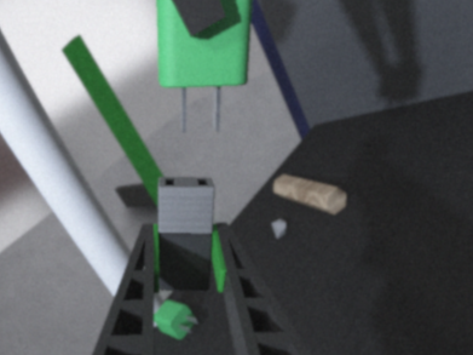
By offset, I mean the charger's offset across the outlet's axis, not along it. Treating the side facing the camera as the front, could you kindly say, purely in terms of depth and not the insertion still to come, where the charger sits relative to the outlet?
Behind it
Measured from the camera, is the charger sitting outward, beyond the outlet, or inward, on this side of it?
Outward
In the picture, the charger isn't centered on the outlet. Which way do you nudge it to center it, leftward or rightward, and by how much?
Leftward, 4.7 mm
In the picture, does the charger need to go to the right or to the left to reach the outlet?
It needs to go to the left.
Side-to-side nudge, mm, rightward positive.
-4.7 mm
